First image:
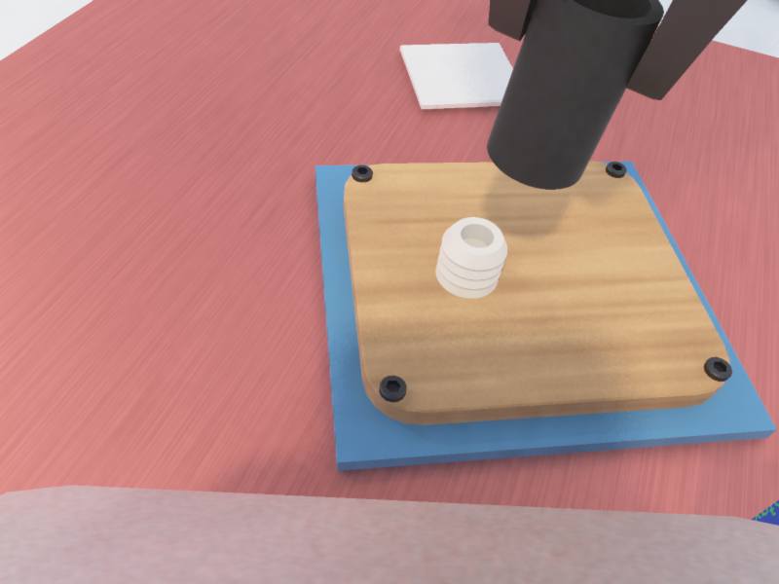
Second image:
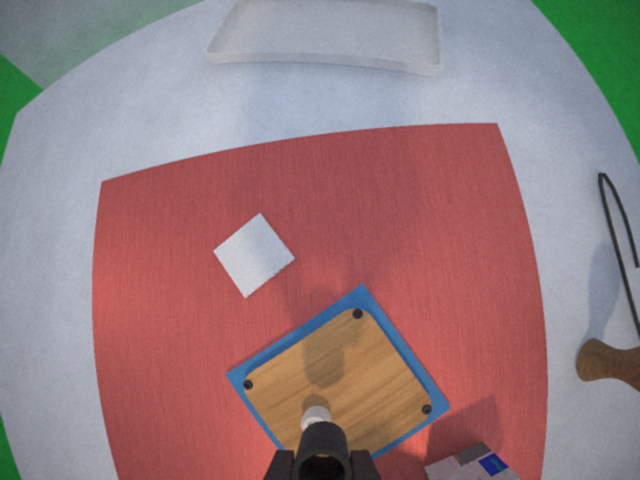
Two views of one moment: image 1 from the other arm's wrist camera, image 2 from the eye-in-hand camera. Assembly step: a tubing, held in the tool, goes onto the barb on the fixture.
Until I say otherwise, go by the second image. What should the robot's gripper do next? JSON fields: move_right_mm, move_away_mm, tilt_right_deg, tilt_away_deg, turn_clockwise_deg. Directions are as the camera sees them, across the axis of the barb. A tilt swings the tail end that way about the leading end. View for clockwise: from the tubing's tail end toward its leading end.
{"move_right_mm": -5.7, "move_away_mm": 4.3, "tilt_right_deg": -3, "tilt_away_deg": 5, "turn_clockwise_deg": 0}
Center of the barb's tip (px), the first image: x=477, y=235
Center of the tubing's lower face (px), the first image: x=534, y=157
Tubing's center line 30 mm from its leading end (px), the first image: x=595, y=15
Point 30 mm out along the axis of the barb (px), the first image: x=506, y=127
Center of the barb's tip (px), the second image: x=314, y=427
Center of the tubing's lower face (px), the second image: x=323, y=441
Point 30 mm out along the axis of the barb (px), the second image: x=306, y=452
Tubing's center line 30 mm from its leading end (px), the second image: x=322, y=470
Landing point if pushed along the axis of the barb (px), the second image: x=327, y=422
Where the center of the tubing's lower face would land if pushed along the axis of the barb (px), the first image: x=508, y=238
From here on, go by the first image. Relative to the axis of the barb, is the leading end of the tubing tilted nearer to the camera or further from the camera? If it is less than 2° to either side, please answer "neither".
Nearer
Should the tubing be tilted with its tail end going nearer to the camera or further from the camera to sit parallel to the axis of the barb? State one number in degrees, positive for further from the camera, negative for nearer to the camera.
-3
